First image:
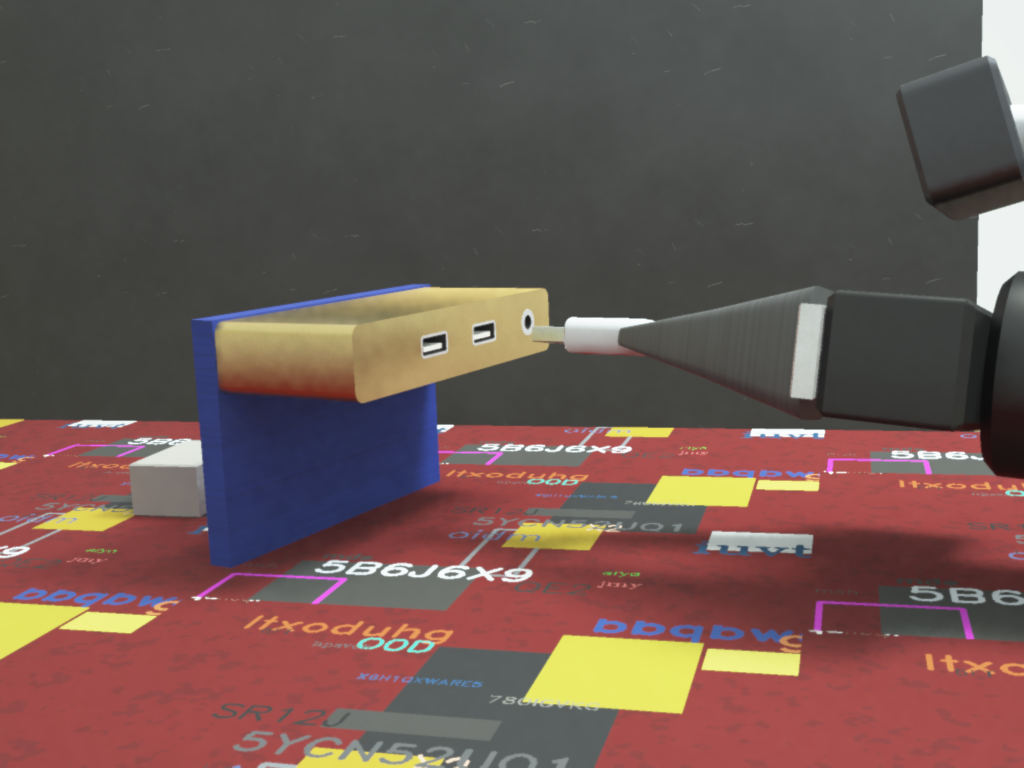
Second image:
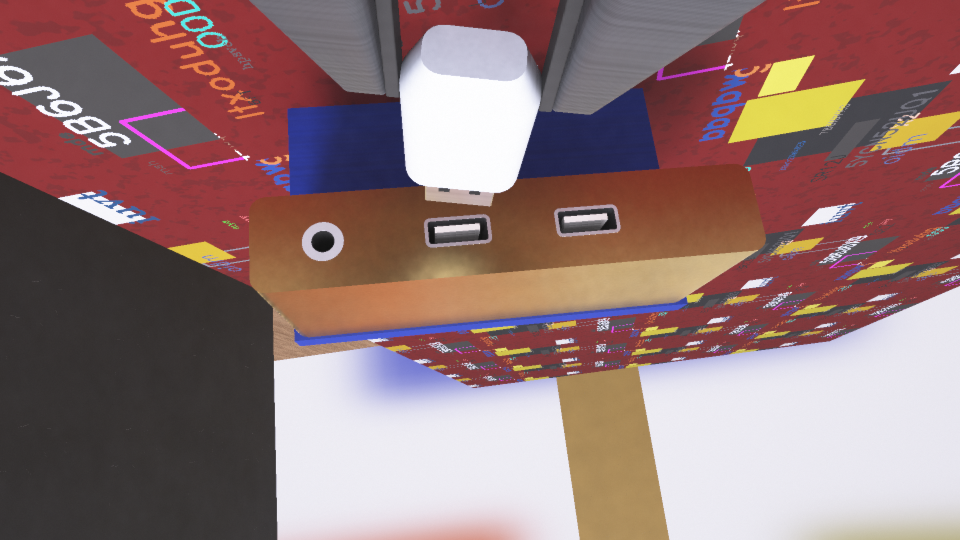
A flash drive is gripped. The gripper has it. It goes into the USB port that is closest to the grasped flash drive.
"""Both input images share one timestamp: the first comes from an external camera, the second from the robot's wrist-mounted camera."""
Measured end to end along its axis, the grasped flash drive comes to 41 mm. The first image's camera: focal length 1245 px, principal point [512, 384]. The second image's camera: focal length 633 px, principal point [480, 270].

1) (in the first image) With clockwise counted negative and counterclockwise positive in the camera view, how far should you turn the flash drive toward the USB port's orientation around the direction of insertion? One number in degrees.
+10.5°

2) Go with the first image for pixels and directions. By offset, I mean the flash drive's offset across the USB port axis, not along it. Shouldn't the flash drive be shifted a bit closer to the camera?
Yes

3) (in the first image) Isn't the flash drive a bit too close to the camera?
No

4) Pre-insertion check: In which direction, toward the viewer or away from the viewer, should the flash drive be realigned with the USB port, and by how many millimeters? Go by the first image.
Toward the viewer, 1 mm
